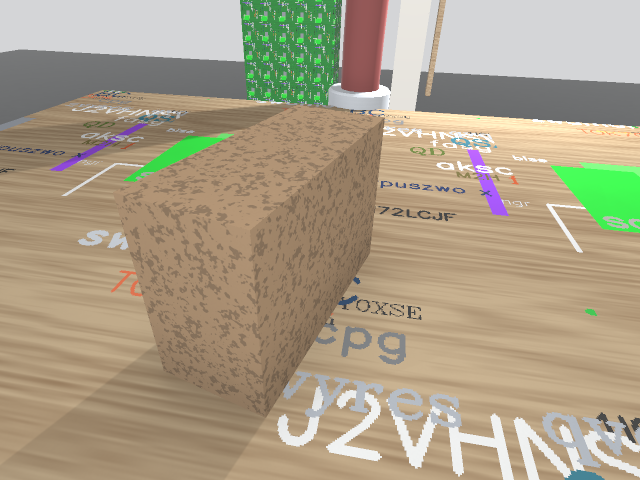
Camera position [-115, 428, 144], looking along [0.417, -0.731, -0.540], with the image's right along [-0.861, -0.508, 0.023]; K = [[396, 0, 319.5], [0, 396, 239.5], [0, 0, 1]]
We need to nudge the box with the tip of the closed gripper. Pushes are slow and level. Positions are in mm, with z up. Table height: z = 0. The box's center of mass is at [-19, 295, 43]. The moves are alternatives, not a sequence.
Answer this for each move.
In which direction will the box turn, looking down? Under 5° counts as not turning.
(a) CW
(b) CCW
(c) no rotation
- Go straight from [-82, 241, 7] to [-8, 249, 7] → b
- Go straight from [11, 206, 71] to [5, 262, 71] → b
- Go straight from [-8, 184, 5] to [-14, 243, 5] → c
